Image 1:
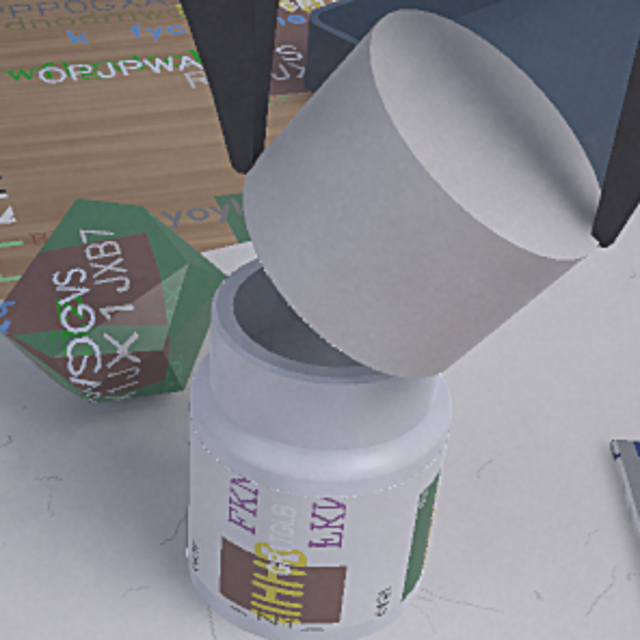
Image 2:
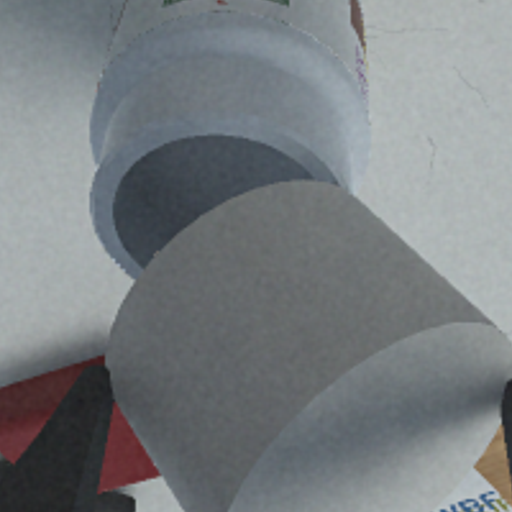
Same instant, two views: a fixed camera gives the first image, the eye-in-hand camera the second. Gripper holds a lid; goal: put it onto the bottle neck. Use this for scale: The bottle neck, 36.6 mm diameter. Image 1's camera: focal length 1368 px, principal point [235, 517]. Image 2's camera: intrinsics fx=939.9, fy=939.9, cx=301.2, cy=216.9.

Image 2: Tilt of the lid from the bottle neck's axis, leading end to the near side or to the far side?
far side
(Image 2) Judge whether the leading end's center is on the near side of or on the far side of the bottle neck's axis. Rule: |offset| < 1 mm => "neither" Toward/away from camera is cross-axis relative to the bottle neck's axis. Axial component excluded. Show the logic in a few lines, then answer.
Image 2: leading end at [249, 311], bottle neck at [221, 222]
Image 1: leading end at [358, 260], bottle neck at [329, 308]
Let g be the gap along the axis, d the offset away from image 2's camera, and s the offset to the right in image 2
s ≈ 4.9 mm
In image 2 it looks 11.2 mm out along the axis: 0.67 g + 0.74 d - 0.02 s = 11.2
In image 1 it looks 7.3 mm out along the axis: 0.82 g - 0.54 d - 0.18 s = 7.3
Solving: g = 12.5 mm, d = 3.9 mm
=> far side
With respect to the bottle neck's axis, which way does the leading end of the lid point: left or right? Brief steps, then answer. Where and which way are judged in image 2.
Leading end at [249, 311]
20 mm back along its center line: [336, 416]
If it were straight, that would be at [240, 439]
The difference has a component of 95.2 px right
At about 8.57 px/mm, that's 95.2 / 8.57 = 11.1 mm
Its rear end leans asin(11.1 / 20) = 34° that way, so its leading end points left
=> left
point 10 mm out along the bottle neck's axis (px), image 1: [335, 252]
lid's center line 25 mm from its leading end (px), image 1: [475, 147]
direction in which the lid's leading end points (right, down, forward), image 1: [-0.56, 0.47, 0.68]
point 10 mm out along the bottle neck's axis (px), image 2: [215, 273]
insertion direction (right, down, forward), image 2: [0.01, -0.66, 0.75]
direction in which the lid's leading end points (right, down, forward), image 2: [-0.55, -0.55, 0.63]
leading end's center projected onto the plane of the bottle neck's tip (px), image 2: [254, 247]
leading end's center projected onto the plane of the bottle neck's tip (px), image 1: [350, 330]
